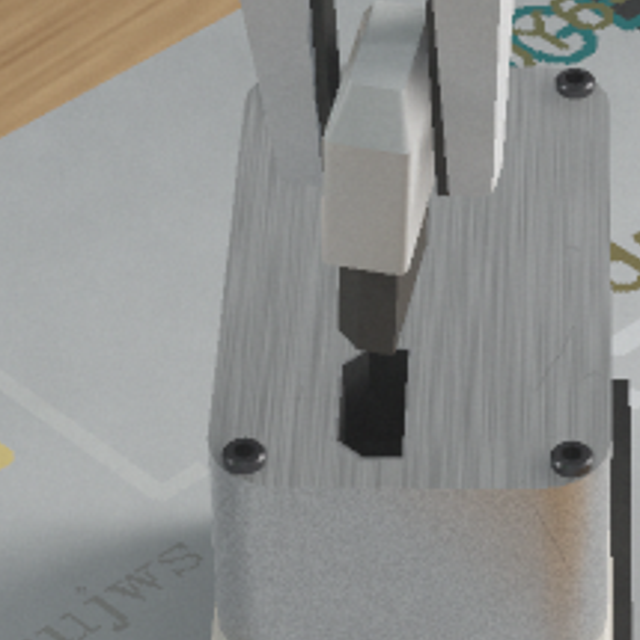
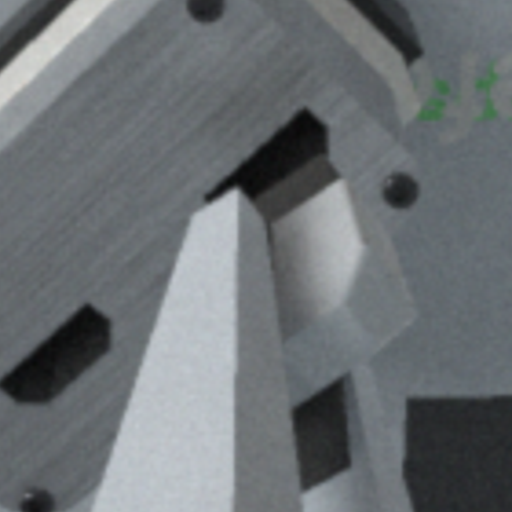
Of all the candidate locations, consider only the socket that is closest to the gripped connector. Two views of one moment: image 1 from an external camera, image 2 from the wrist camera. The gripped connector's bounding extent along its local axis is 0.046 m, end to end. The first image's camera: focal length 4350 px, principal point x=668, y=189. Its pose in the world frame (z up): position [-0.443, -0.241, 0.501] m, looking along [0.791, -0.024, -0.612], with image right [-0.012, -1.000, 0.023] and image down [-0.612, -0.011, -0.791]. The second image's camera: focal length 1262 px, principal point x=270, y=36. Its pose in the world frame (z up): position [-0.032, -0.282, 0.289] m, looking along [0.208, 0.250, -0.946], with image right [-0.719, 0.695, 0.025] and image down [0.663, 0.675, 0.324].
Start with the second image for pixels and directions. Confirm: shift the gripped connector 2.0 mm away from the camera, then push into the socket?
No. Tilt the gripped connector's tail end 5.0° away from the camera, pivoting on its tip. Roll it 9.2° counterclockwise, as seen from its tail end. Then make that move, and push it straight in.
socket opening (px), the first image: x=372, y=402
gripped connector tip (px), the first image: x=380, y=295
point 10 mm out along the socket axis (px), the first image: x=371, y=348
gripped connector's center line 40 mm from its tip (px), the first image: x=388, y=78
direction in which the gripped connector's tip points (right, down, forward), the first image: [-0.07, 0.74, 0.67]
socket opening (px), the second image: x=272, y=170
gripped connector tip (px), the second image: x=276, y=217
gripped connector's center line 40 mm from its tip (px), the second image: x=294, y=344
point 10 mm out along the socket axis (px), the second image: x=274, y=197
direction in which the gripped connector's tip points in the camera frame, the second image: [-0.05, -0.24, 0.97]
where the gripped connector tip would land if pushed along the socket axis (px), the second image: x=272, y=159
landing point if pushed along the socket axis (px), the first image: x=382, y=409

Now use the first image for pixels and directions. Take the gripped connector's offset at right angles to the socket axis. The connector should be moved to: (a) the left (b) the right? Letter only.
a
